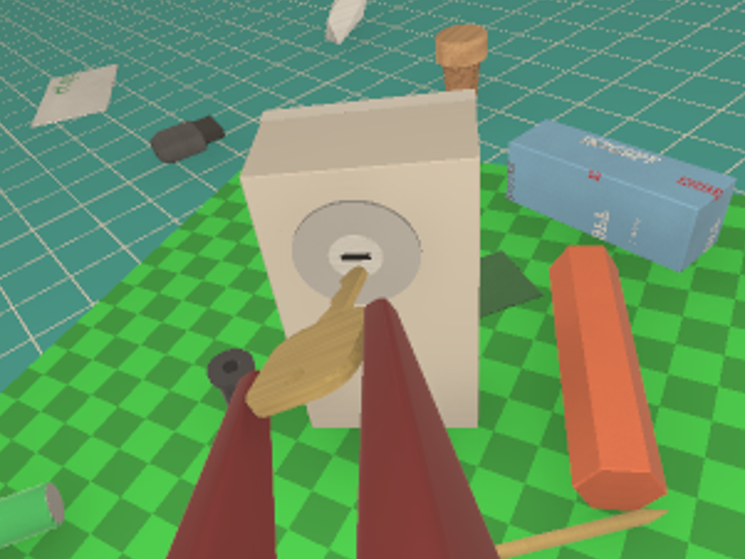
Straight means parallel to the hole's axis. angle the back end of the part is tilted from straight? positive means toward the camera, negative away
+10°
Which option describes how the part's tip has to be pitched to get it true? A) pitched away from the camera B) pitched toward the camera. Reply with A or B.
B
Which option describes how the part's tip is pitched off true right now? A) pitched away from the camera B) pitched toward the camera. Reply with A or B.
A
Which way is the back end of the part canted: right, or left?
It's canted left.
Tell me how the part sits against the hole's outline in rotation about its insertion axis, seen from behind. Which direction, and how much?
Counterclockwise, 28 degrees
